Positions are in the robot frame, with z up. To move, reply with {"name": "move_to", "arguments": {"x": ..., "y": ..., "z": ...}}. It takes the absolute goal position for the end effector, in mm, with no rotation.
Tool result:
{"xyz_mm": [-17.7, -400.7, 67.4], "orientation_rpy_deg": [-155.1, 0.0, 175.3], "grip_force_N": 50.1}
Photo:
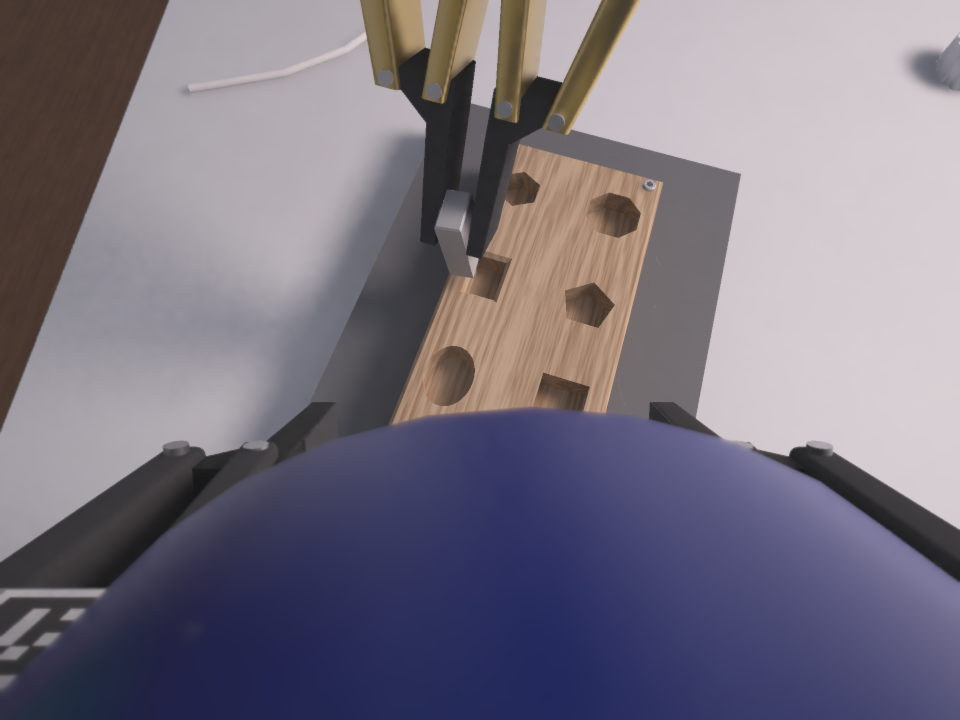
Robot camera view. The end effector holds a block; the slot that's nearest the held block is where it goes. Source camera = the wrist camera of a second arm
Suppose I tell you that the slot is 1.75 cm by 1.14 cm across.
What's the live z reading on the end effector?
67.4
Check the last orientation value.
[-155.1, 0.0, 175.3]
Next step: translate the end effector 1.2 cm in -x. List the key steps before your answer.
Now at [-17.7, -400.7, 67.4]
Move by [-12.0, 0.0, 0.0]
x: -17.7 - 12.0 = -29.7
y: -400.7 + 0.0 = -400.7
z: 67.4 + 0.0 = 67.4
Answer: {"name": "move_to", "arguments": {"x": -29.7, "y": -400.7, "z": 67.4}}
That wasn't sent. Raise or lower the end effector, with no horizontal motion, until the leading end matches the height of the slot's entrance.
{"name": "move_to", "arguments": {"x": -17.7, "y": -400.7, "z": 61.6}}
